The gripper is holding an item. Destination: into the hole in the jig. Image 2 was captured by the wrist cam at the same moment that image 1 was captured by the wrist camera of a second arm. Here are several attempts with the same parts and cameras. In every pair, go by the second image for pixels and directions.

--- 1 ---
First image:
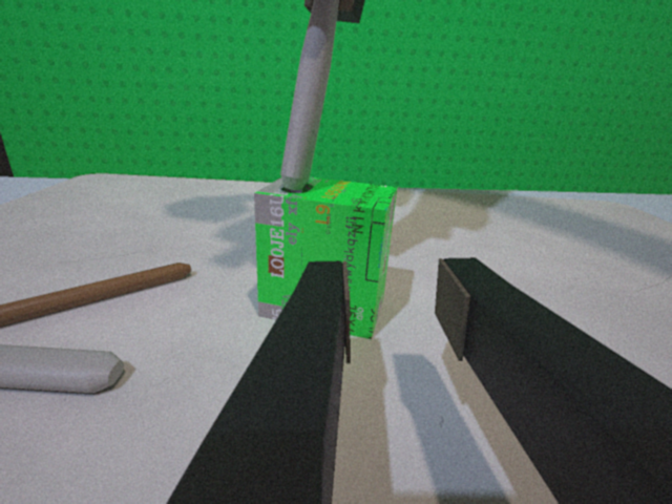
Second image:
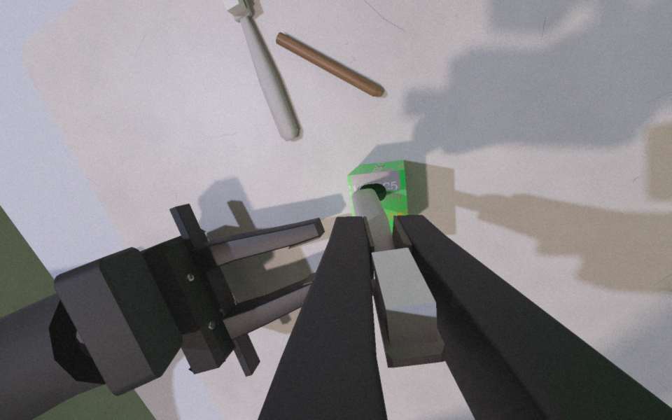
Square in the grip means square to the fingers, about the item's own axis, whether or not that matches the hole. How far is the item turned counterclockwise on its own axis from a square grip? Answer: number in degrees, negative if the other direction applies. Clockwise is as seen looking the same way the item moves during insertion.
7
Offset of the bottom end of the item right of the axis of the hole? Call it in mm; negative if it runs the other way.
-4.6
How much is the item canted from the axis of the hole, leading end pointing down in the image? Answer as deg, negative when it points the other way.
-5

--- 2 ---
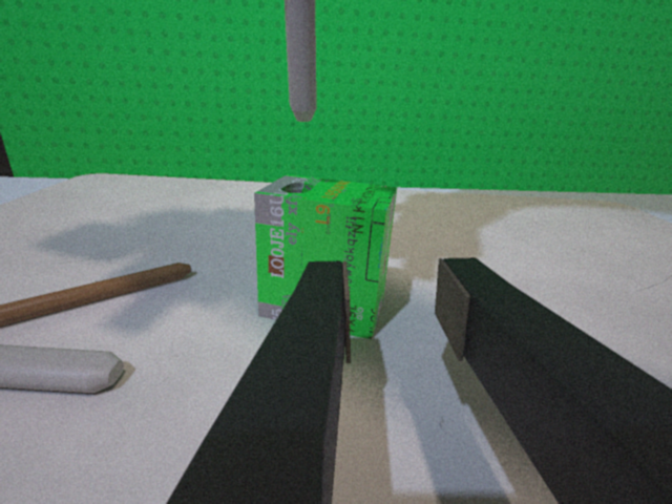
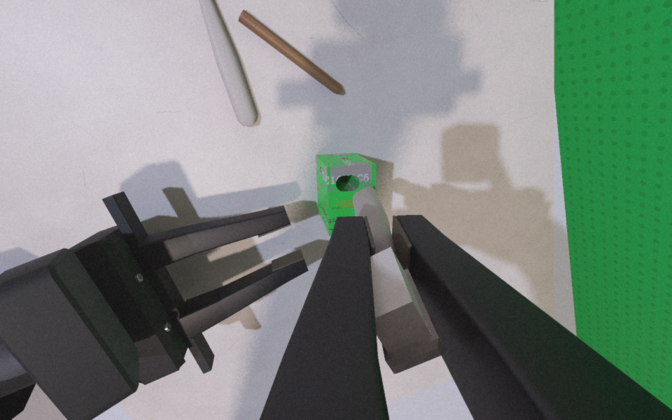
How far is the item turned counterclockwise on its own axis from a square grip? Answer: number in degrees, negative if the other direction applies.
28
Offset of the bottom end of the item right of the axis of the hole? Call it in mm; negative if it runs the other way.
2.8
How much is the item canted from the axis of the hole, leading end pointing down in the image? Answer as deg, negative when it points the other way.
-1

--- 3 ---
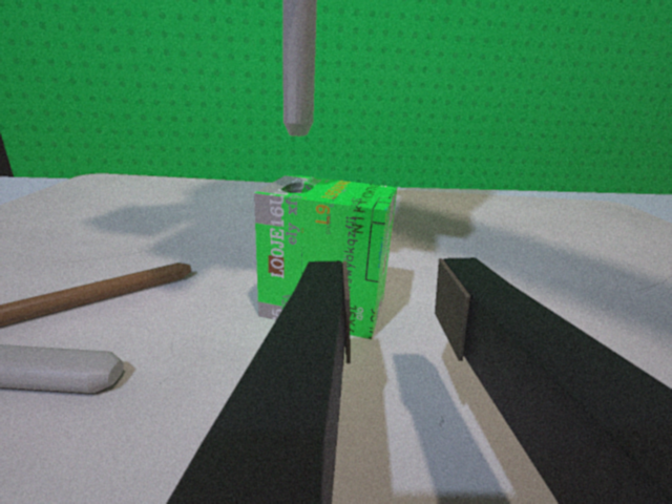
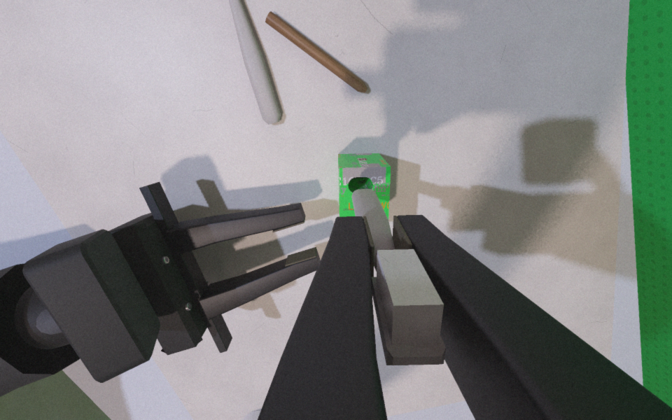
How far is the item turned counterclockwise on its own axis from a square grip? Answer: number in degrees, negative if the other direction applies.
0
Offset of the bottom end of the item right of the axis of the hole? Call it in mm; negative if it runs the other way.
0.0
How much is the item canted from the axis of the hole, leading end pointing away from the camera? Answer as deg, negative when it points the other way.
0
